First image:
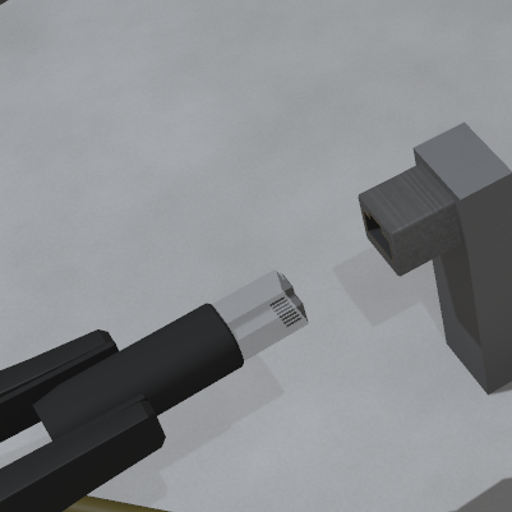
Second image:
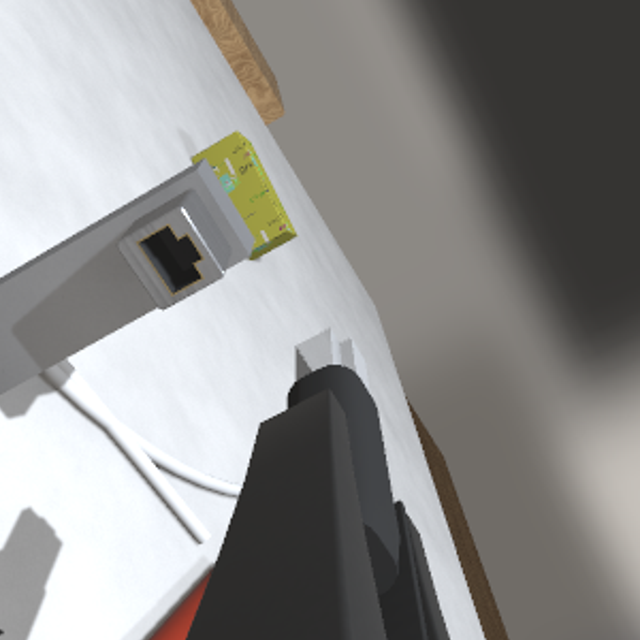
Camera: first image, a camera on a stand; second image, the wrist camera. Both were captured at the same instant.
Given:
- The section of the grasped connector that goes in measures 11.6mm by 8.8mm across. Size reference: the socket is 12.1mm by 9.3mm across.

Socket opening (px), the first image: (378, 236)
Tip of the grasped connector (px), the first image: (292, 296)
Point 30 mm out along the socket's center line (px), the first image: (263, 296)
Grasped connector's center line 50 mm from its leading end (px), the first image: (62, 426)
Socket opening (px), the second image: (170, 260)
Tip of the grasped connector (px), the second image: (329, 363)
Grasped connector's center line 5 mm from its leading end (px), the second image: (330, 376)
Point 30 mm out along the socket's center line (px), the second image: (141, 313)
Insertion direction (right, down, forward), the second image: [-0.03, -0.43, 0.90]
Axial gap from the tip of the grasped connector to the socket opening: 29.7 mm
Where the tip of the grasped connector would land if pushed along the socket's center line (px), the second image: (327, 304)
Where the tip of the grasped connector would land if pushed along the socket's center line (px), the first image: (416, 230)
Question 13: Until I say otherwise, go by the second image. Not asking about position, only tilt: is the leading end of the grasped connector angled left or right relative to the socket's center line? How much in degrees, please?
Left, 1°
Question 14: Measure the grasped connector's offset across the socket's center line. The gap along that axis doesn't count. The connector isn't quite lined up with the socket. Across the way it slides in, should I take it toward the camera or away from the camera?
toward
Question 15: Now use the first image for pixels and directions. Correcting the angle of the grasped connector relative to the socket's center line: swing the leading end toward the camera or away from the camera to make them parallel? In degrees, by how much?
Toward, 1°
